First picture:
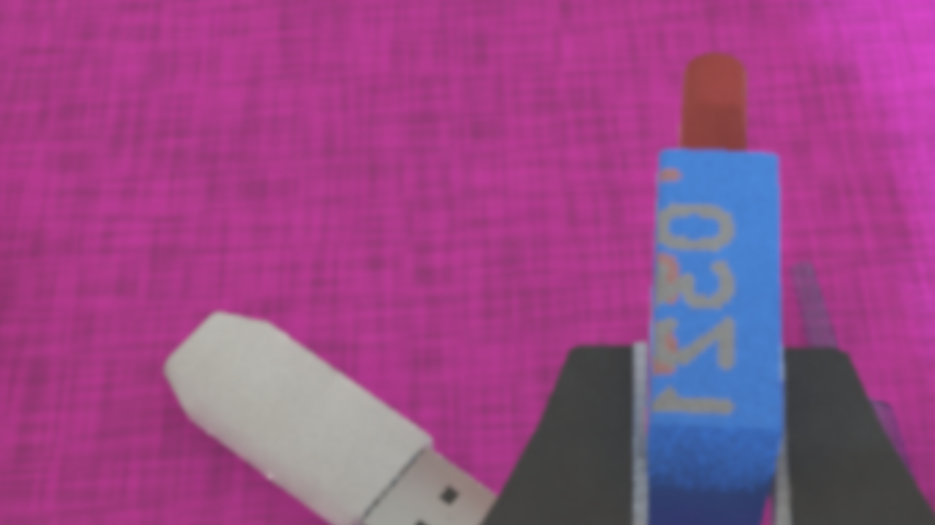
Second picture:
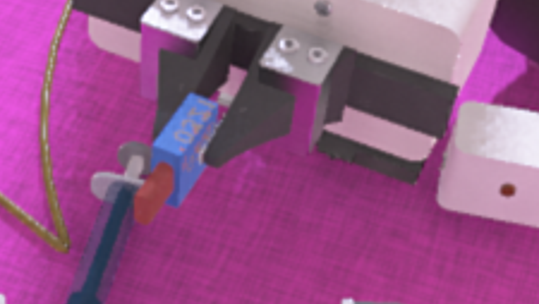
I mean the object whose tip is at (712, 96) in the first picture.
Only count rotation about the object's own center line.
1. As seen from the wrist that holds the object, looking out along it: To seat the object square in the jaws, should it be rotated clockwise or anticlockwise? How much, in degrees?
0.3° anticlockwise

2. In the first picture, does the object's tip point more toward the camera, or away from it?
away
